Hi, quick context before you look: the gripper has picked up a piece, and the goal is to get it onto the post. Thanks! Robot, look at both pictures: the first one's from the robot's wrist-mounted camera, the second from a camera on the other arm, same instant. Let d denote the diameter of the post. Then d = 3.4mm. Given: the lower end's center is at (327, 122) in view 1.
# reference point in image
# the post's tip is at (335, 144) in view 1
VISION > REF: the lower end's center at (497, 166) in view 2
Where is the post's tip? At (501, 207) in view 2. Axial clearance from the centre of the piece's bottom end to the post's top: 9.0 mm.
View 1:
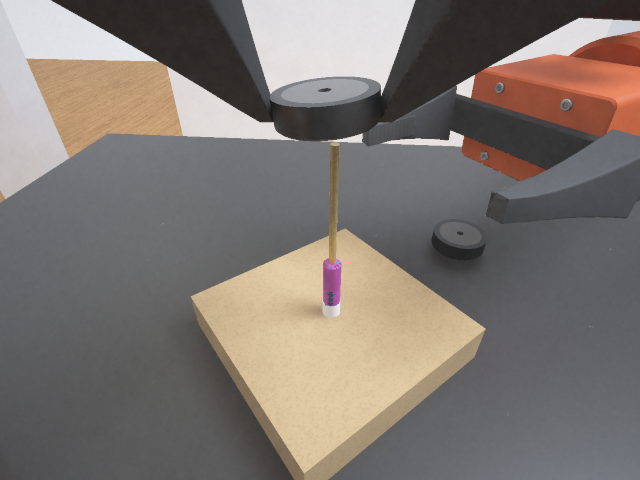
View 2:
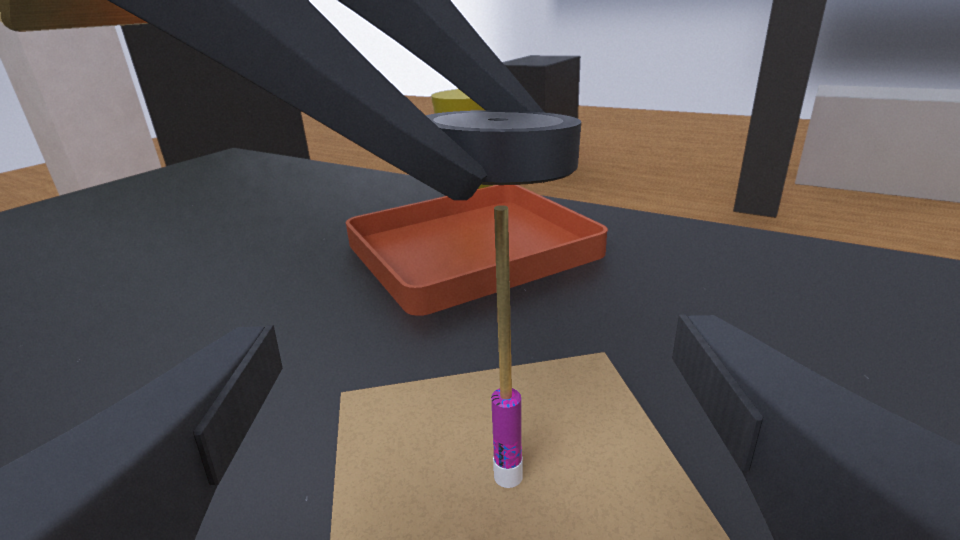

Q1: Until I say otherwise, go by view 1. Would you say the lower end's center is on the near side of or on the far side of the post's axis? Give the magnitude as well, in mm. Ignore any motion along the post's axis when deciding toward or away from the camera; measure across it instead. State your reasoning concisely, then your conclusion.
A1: View 1: lower end at (327, 122), post at (335, 144)
View 2: lower end at (497, 166), post at (501, 207)
Let g be the gap along the axis, d the offset away from view 1's camera, and s the offset to the right in view 1
s ≈ -2.9 mm
In view 1 it looks 7.5 mm out along the axis: 0.93 g + 0.37 d = 7.5
In view 2 it looks -0.6 mm across the axis (right is positive): 0.9 d - 0.44 s = -0.6
Solving: g = 8.9 mm, d = -2.1 mm
=> near side, 2.1 mm
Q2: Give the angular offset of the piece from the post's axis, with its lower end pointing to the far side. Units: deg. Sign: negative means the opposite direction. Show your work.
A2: If it were straight, the piece would be seen about 71° from end-on
It's seen about 72° from end-on
Its rear end leans 72 - 71 = 1° to the far side, so its lower end points to the near side
=> -1
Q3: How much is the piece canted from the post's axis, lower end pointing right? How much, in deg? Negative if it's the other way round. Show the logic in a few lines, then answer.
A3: Lower end at (327, 122)
10 mm back along its center line: (324, 92)
If it were straight, that would be at (327, 92)
The difference has a component of 2.7 px left
At about 2.94 px/mm, that's 2.7 / 2.94 = 0.9 mm
Its rear end leans asin(0.9 / 10) = 5° that way, so its lower end points right
=> +5
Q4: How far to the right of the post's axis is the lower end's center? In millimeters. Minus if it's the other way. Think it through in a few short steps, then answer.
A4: Lower end at (327, 122), post at (335, 144)
Gap along the axis ≈ 9.0 mm
Pushed straight on, it lands at (327, 146)
Its miss has a component of 7.9 px left
Scale that way ≈ 2.68 px/mm
Offset = 7.9 / 2.68 = 2.9 mm
=> -2.9
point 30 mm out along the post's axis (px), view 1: (337, 55)
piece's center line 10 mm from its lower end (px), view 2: (498, 123)
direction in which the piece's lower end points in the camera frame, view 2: [-0.01, 0.92, 0.39]
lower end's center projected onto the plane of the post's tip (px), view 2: (498, 202)
